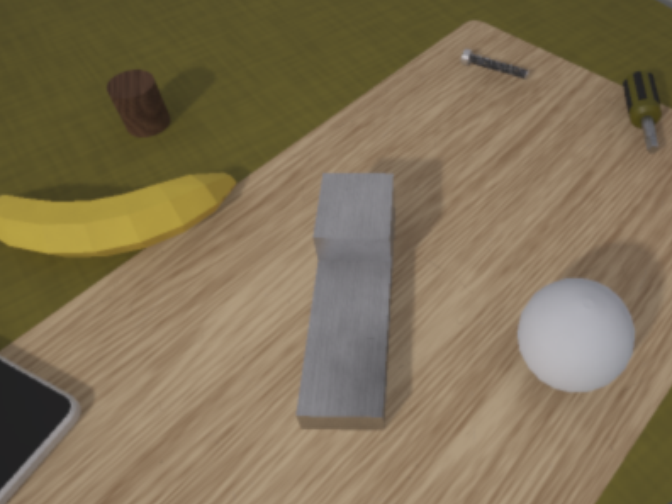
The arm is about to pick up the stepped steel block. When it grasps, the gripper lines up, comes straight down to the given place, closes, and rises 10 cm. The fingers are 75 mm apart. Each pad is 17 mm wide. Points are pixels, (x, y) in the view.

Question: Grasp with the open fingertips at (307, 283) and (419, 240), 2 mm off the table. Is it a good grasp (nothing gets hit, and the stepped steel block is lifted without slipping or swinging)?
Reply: No.
